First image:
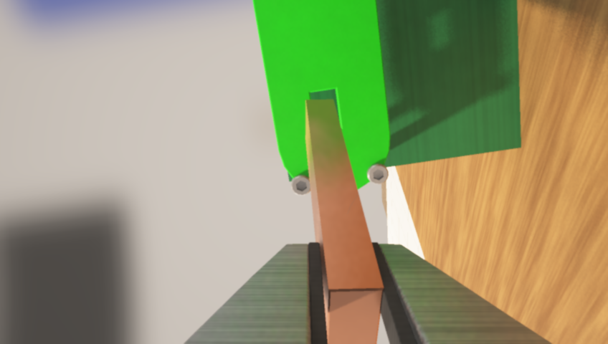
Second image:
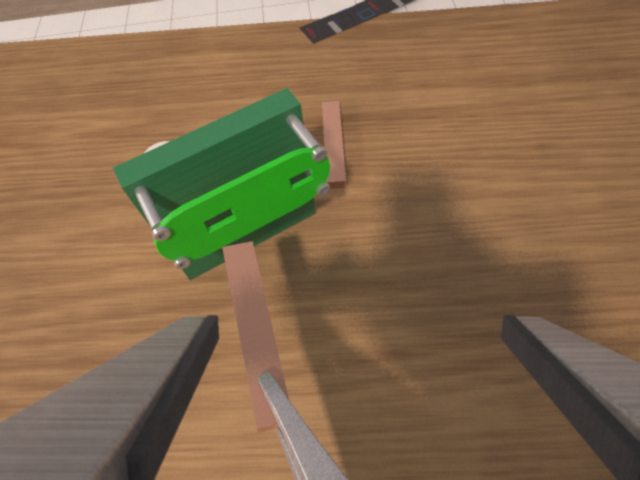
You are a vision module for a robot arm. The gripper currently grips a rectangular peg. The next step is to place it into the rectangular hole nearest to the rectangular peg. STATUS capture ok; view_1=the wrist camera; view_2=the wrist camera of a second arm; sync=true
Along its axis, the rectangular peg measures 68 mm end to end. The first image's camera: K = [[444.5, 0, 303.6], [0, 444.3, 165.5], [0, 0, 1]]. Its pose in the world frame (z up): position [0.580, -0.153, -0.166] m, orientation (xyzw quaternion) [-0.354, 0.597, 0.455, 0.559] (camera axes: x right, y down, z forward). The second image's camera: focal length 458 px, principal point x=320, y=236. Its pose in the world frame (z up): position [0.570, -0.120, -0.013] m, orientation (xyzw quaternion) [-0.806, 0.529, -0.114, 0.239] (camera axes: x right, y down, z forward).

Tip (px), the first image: x=319, y=119
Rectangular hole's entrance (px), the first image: x=325, y=110
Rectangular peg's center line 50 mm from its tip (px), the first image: x=339, y=238
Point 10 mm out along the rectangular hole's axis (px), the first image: x=327, y=115
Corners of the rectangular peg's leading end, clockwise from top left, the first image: x=305, y=99, x=333, y=99, x=331, y=138, x=305, y=139
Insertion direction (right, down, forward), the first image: [0.00, -0.26, 0.97]
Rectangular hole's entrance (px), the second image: x=220, y=220
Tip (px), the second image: x=238, y=248
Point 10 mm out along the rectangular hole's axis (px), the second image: x=230, y=238
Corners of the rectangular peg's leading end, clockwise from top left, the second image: x=222, y=246, x=252, y=241, x=253, y=250, x=224, y=256
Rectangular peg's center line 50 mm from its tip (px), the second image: x=264, y=372
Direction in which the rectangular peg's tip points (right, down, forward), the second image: [-0.27, -0.82, 0.50]
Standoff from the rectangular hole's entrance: 17.8 mm
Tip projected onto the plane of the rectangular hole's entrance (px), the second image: x=219, y=216
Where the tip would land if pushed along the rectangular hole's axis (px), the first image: x=317, y=110

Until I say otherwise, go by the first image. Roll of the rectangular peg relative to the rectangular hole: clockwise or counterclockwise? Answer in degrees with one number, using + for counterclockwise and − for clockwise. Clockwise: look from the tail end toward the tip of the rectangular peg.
-9

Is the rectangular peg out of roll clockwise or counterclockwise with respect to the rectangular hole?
Clockwise

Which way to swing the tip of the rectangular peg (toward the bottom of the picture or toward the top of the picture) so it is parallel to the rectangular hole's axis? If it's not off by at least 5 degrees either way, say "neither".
Down

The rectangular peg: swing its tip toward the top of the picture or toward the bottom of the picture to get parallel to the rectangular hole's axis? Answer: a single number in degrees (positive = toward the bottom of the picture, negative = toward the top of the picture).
15

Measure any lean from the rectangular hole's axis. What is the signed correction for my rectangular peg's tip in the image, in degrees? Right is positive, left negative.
2°

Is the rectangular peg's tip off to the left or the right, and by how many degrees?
The left, 2°

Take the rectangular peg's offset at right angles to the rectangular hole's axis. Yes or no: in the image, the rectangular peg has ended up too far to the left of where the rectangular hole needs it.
Yes

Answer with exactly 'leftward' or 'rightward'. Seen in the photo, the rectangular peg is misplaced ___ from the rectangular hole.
leftward
